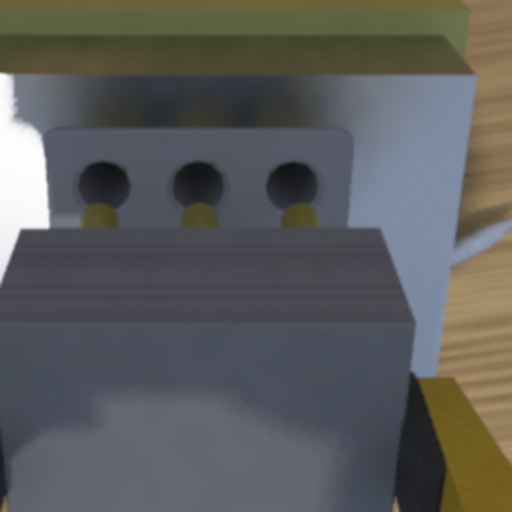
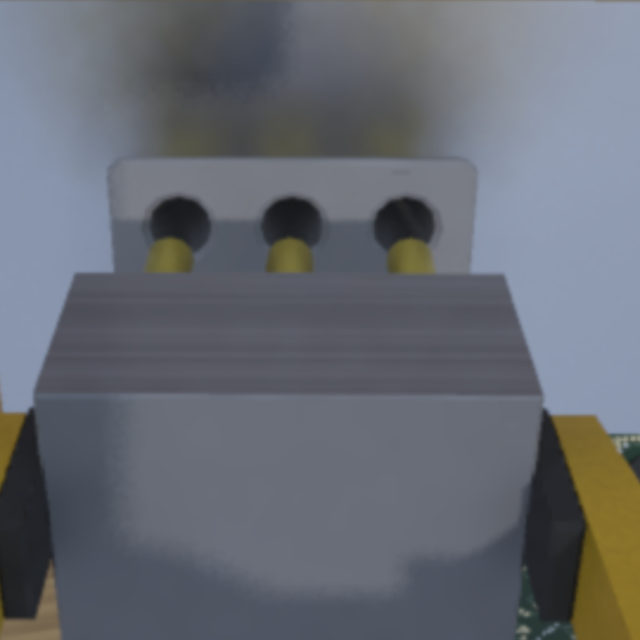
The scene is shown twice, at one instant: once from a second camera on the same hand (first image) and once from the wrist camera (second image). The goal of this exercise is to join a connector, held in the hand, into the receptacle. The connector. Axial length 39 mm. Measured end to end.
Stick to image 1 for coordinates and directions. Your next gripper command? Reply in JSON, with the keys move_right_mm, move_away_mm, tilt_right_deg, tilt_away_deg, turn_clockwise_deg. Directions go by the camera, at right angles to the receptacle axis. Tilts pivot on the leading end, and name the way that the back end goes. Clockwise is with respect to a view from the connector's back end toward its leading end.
{"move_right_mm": -0.2, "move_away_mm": -0.6, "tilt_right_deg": 0, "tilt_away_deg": 0, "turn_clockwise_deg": 0}
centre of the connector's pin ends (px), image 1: x=199, y=267
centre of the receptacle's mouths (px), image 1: x=198, y=232
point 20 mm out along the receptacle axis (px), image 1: x=197, y=300
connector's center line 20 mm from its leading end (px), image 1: x=200, y=345
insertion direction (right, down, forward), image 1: [0.00, -0.53, 0.85]
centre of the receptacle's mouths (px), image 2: x=291, y=280
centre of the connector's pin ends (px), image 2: x=289, y=314
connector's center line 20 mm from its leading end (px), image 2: x=288, y=411
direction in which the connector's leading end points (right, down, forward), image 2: [0.01, -0.53, 0.85]
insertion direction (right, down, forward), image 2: [0.00, -0.53, 0.85]
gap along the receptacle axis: 9.7 mm
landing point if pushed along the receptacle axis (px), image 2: x=289, y=275
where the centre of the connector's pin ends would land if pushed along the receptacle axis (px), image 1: x=199, y=236
